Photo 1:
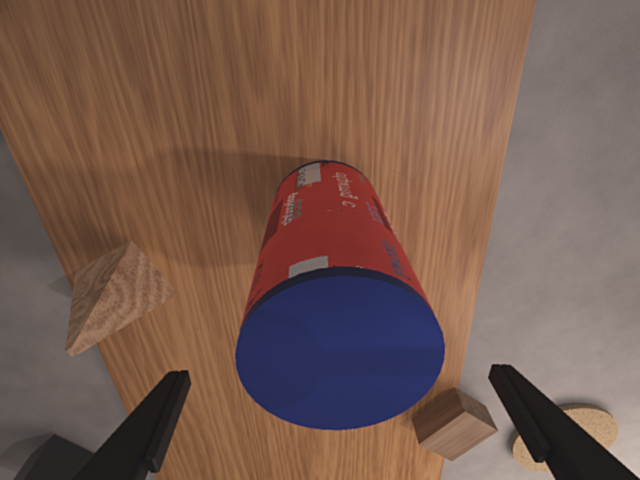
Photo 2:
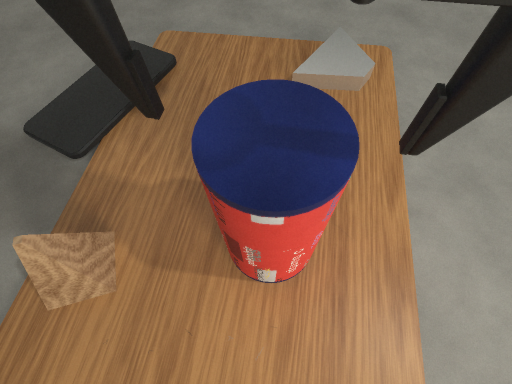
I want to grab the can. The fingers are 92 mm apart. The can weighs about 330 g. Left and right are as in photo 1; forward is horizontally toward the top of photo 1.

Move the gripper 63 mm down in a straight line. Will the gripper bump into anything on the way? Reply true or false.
true
